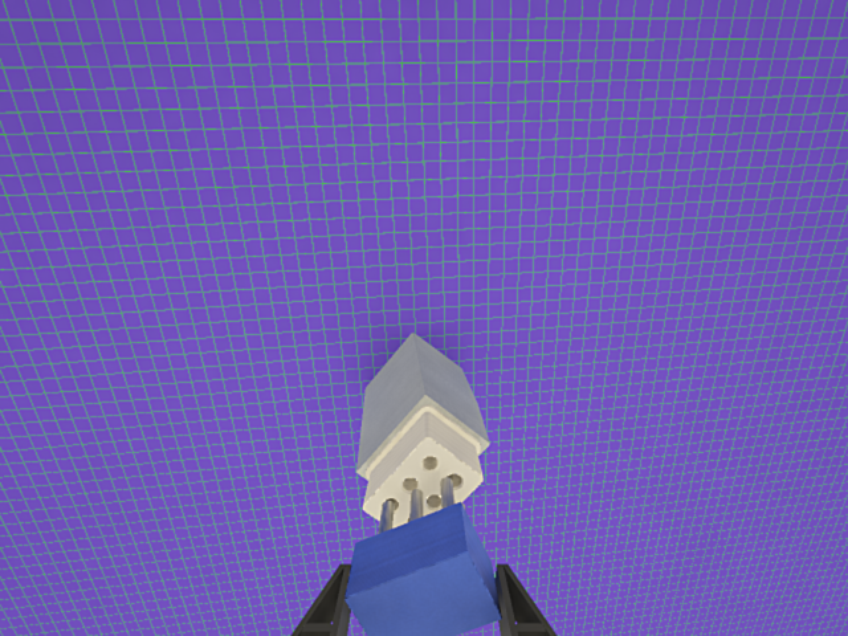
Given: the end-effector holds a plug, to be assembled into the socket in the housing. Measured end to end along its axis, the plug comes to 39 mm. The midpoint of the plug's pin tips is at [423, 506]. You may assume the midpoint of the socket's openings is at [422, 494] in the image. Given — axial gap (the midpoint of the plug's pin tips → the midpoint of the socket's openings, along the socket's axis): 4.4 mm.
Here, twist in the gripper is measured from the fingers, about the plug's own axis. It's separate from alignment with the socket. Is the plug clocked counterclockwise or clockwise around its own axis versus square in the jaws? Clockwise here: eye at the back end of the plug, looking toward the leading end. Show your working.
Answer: Across its leading end, its midline runs from [391, 519] to [456, 493]
Square in the fingers, that would run from [387, 506] to [459, 506]
So it's rolled about 25° counterclockwise
Final answer: Counterclockwise
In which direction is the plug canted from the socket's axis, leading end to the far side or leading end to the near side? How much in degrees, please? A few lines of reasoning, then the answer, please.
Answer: Leading end at [423, 506]
30 mm back along its center line: [423, 579]
If it were straight, that would be at [423, 579]
The difference has a component of 0.0 px to the far side
At about 2.72 px/mm, that's 0.0 / 2.72 = 0.0 mm
Its back end leans asin(0.0 / 30) = 0° that way
Final answer: 0 degrees
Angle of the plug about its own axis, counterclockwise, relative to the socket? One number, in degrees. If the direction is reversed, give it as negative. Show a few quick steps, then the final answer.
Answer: Across its leading end, its midline runs from [391, 519] to [456, 493]
Matched to the socket, that would run from [401, 530] to [447, 482]
So it's rolled about 26° clockwise
Final answer: -26
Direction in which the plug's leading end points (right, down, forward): [0.00, -0.23, 0.97]
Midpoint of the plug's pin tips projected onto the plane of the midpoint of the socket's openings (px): [423, 498]
